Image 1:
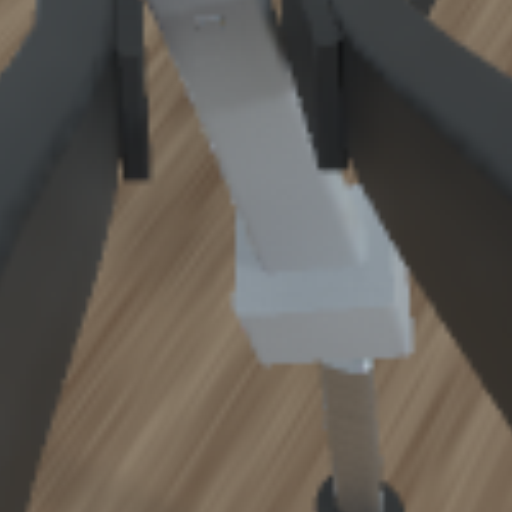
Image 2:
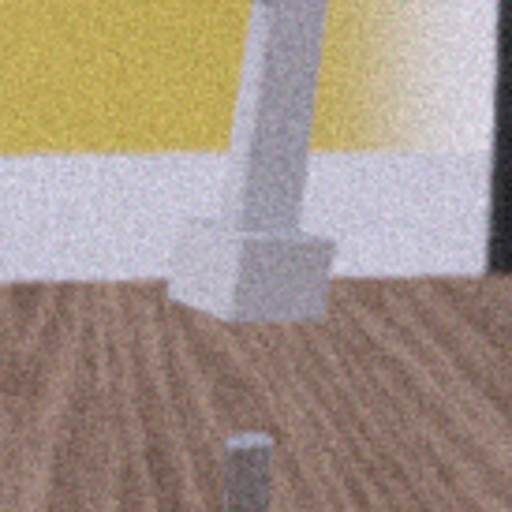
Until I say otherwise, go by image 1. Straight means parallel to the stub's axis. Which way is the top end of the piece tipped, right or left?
It's tipped left.
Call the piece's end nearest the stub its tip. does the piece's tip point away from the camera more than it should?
no
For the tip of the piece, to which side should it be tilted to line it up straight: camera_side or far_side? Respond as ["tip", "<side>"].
["tip", "far_side"]
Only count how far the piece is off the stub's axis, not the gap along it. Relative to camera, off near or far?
Near
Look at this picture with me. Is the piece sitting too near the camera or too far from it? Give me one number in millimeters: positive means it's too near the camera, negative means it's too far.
+2 mm
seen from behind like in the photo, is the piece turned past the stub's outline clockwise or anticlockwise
anticlockwise
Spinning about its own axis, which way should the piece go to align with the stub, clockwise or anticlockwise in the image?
It should go clockwise.
